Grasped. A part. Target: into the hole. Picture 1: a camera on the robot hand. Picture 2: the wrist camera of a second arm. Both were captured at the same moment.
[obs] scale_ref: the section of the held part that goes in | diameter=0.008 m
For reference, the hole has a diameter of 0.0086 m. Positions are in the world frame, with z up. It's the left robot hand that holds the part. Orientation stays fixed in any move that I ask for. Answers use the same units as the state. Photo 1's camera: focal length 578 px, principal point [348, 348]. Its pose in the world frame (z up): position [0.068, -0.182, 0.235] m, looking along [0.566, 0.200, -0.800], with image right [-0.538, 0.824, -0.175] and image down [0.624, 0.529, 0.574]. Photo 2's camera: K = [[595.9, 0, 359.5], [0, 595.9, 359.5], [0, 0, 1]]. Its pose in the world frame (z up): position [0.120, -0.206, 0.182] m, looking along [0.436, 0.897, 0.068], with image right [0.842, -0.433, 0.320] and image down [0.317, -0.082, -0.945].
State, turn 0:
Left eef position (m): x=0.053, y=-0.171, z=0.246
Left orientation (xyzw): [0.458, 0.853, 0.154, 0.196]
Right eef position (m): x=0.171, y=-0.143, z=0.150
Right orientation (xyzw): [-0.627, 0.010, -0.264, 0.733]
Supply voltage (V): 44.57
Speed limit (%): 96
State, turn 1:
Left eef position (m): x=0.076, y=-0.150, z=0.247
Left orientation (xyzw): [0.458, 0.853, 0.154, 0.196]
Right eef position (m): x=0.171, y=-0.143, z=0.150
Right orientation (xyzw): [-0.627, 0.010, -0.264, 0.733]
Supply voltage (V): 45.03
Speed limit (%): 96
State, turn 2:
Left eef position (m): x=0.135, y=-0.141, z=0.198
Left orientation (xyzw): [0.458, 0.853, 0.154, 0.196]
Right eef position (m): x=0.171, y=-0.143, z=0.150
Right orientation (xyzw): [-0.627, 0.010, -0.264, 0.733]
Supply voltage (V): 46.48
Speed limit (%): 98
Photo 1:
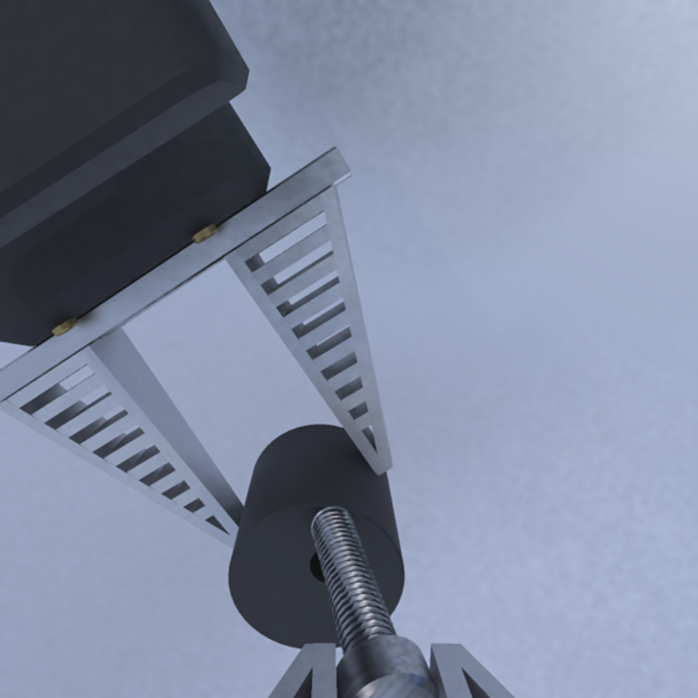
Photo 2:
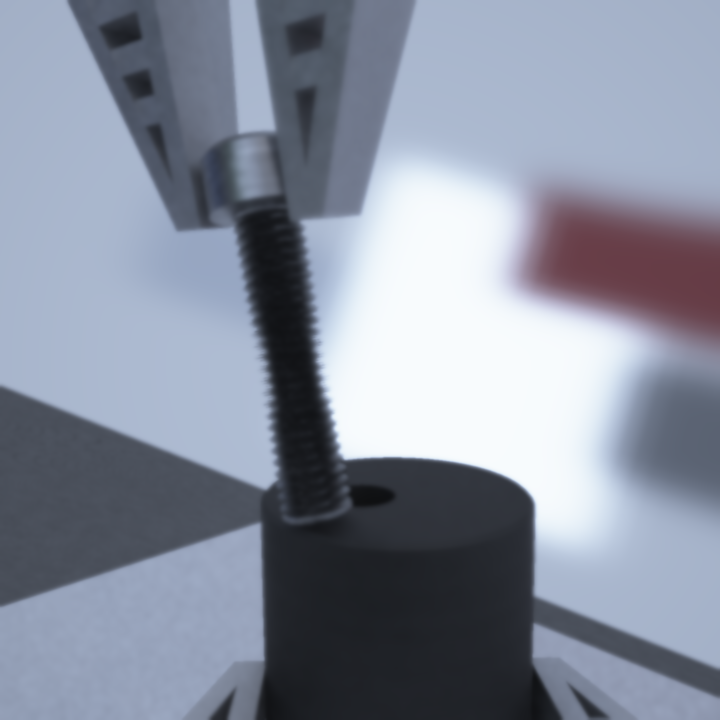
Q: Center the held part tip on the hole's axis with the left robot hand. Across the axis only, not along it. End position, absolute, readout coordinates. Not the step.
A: x=0.142, y=-0.135, z=0.201
